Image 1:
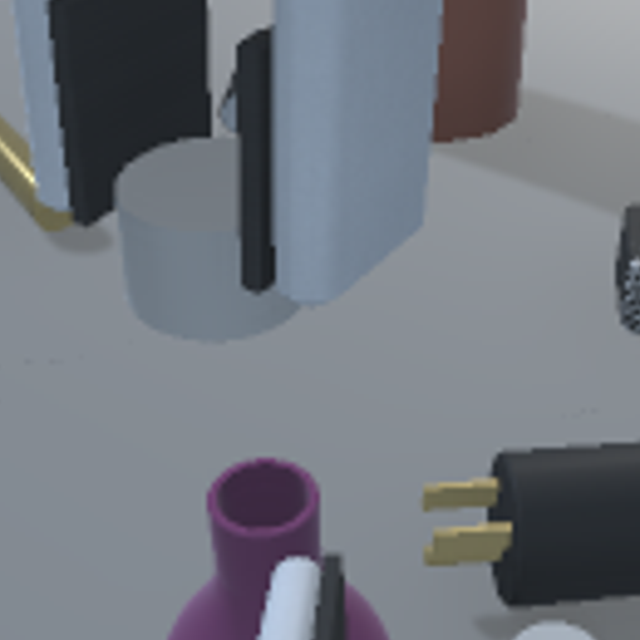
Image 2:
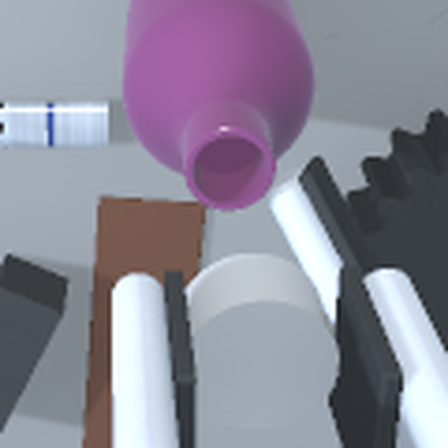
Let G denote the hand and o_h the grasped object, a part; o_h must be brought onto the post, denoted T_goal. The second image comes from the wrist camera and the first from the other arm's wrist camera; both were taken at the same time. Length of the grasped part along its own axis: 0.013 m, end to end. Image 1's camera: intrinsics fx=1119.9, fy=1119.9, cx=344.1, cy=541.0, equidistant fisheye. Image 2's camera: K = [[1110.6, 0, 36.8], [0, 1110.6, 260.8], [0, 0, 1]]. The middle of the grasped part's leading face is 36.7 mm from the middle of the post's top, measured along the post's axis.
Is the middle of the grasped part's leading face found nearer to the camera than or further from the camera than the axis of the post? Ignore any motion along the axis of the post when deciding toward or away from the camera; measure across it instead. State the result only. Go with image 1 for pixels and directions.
Nearer
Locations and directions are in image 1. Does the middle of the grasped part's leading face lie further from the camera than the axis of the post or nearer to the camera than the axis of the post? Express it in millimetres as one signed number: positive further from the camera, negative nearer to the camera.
-5
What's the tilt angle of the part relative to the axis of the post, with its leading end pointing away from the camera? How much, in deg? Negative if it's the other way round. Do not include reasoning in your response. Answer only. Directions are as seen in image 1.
0.7
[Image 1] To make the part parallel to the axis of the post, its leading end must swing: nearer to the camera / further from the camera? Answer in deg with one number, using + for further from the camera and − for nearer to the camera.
-0.7
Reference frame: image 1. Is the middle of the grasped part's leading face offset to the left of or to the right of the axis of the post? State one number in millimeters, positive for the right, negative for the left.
-3
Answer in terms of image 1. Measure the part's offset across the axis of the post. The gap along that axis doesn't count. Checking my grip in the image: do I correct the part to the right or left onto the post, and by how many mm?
Right, 3 mm
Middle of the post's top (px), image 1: [262, 495]
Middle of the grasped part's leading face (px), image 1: [218, 287]
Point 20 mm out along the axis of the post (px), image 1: [253, 377]
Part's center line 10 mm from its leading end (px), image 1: [214, 208]
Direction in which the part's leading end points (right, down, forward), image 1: [-0.03, 0.67, 0.74]
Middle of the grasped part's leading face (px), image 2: [249, 315]
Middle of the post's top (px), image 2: [229, 170]
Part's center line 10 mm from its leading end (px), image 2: [258, 353]
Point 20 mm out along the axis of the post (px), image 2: [237, 225]
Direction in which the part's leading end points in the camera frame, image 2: [0.05, -0.47, 0.88]
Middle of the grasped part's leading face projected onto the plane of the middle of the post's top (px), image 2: [232, 201]
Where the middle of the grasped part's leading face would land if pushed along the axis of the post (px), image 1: [241, 523]
